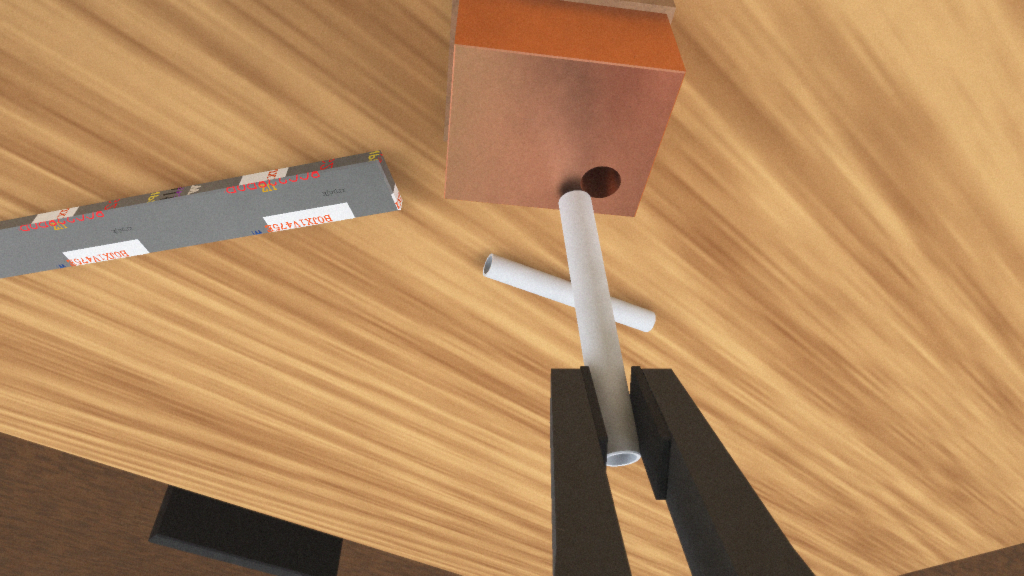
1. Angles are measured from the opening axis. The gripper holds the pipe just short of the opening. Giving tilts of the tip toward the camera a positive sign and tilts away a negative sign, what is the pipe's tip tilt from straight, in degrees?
+8.8°
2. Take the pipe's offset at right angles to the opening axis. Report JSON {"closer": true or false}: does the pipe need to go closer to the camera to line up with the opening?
{"closer": true}
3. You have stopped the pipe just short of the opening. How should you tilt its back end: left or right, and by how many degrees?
Left, 3.1°
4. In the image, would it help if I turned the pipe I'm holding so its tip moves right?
Yes
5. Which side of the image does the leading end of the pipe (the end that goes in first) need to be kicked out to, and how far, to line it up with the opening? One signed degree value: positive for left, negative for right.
-3.1°
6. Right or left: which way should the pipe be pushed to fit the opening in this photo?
It should be pushed to the right.
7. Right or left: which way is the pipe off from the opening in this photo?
It's off to the left.
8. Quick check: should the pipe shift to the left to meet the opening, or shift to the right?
It should shift to the right.
